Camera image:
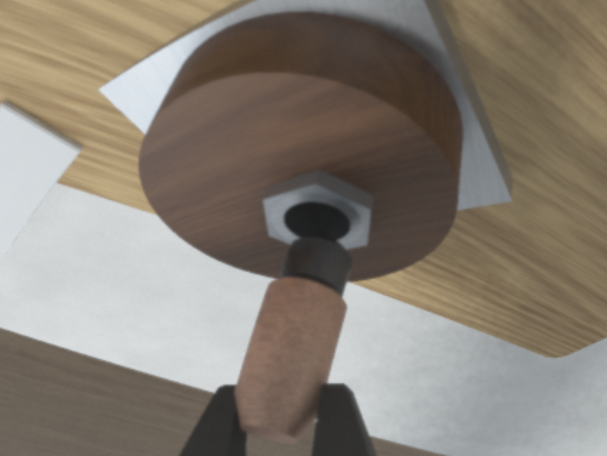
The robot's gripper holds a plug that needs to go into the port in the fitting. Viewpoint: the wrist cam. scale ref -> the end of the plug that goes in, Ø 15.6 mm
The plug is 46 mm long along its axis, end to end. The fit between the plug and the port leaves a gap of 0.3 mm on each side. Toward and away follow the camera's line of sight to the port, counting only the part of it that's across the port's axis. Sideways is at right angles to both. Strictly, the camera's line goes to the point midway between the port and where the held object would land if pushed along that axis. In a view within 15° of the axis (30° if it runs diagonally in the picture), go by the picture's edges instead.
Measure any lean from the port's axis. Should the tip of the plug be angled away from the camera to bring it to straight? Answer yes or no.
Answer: yes
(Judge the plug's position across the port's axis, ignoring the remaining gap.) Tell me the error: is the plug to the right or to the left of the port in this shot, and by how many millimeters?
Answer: To the right, 2.8 millimeters
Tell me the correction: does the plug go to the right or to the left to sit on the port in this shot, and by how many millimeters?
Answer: To the left, 2.8 millimeters
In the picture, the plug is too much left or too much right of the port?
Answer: Too much right
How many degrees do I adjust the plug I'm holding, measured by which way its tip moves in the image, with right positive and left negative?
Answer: -7°
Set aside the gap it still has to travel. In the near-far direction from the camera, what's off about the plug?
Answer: It's too far from the camera.
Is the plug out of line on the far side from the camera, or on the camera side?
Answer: On the far side from the camera, 4.5 mm.
